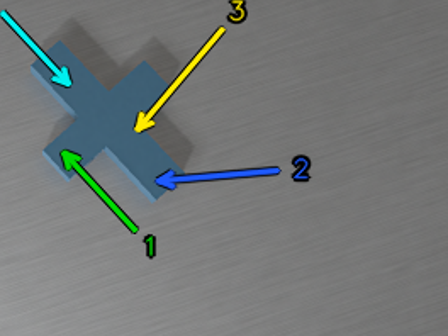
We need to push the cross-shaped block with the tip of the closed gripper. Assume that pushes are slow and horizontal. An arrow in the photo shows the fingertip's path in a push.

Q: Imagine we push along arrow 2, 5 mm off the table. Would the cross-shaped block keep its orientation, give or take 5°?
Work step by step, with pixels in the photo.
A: The push goes from (277, 170) to (158, 180).
In the photo, it goes mostly left.
The center of mass is at (106, 121).
The push's line passes below the center of mass.
Pushing left, below the center of mass, turns it clockwise.
Answer: No
